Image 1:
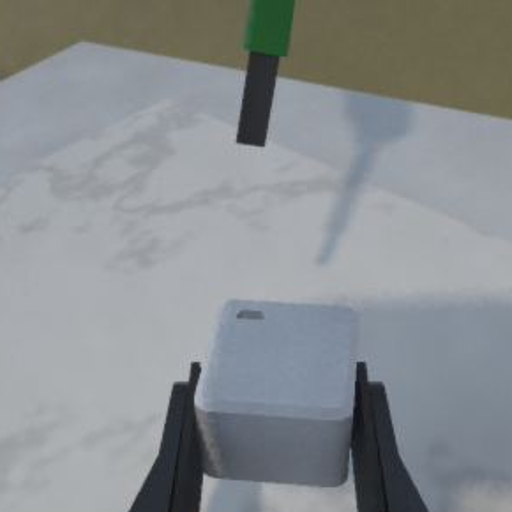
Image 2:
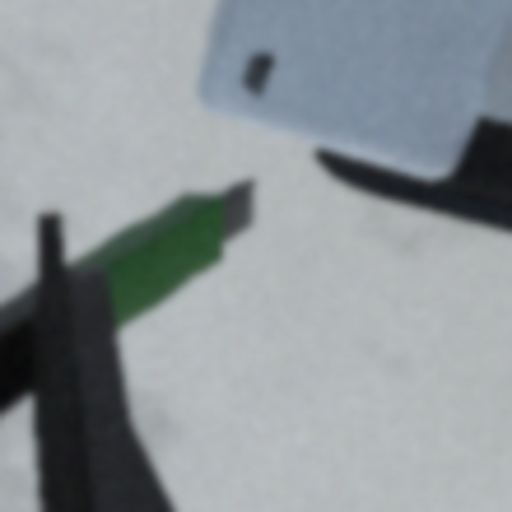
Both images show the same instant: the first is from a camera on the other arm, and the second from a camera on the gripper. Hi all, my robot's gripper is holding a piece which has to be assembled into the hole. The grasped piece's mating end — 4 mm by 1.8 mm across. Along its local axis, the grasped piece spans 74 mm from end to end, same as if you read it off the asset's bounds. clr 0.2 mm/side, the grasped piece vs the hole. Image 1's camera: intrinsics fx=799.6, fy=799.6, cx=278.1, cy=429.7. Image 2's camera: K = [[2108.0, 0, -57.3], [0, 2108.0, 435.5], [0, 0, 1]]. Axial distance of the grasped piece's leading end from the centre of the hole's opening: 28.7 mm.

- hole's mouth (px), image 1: [250, 314]
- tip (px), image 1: [249, 144]
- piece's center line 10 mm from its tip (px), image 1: [262, 63]
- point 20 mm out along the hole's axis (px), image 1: [245, 201]
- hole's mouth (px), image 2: [257, 73]
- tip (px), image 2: [244, 200]
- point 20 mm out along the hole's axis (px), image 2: [246, 163]
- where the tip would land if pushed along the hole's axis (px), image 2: [260, 66]
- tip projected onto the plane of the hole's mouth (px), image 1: [255, 315]
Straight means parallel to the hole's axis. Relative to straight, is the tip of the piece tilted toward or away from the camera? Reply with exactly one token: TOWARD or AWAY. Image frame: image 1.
TOWARD
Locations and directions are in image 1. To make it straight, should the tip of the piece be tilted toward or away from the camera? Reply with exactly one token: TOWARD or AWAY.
AWAY
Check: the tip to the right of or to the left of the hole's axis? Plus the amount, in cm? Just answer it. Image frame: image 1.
0.1 cm right
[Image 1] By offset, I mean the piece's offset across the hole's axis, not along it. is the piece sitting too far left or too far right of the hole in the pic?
too far right
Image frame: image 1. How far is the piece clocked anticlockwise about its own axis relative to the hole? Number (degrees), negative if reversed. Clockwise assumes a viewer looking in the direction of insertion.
20
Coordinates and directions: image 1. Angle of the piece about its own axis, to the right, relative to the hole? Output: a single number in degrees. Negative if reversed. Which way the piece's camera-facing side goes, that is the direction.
20
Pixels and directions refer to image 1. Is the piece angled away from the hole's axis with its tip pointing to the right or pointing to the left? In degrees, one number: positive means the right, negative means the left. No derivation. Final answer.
-12
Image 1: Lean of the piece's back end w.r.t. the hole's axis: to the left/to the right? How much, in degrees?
12° right
